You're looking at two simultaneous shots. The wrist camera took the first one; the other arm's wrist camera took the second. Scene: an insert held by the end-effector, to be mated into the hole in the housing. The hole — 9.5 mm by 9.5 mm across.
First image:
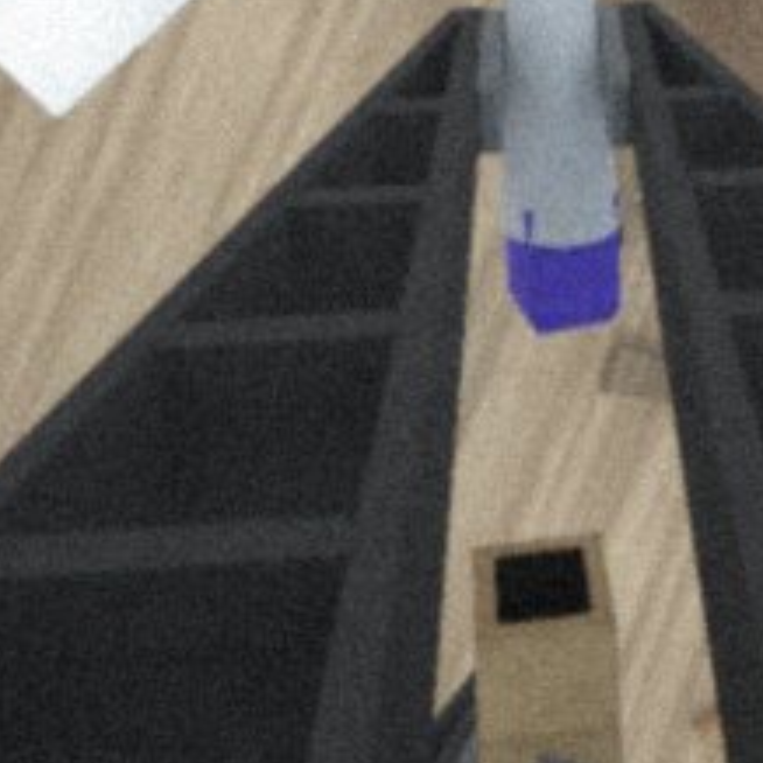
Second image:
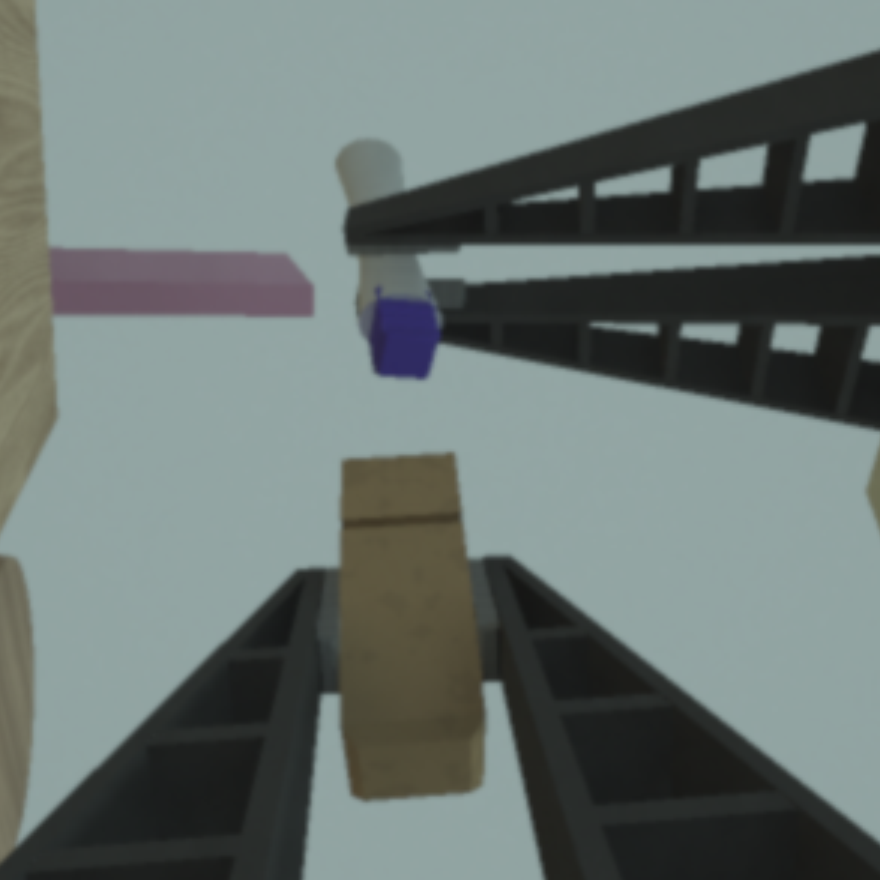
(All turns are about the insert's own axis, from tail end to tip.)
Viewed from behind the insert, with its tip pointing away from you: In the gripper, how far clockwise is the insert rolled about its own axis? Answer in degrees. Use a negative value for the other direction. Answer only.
-17
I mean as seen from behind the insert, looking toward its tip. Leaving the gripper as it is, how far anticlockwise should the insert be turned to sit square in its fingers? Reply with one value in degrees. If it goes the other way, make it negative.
-17
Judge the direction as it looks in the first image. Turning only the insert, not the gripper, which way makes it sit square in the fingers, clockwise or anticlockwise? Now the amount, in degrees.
clockwise, 17 degrees
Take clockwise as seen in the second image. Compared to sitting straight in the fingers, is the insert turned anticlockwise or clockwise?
clockwise
